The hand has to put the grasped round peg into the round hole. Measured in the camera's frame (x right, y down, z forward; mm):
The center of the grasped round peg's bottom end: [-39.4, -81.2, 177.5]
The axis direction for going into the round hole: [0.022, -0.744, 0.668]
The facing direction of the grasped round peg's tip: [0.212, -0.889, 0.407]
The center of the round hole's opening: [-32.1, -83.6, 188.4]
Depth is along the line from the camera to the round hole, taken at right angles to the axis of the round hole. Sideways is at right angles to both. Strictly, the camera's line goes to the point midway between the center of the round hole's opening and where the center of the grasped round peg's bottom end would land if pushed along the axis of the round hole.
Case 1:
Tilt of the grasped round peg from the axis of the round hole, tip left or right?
Right
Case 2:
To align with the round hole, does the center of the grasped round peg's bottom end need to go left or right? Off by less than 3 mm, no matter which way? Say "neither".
Right
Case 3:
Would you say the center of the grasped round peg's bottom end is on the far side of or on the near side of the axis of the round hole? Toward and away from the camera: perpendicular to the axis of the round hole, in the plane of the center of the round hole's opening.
Near side
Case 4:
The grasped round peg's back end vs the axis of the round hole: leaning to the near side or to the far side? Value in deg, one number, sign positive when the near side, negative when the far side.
-20.3
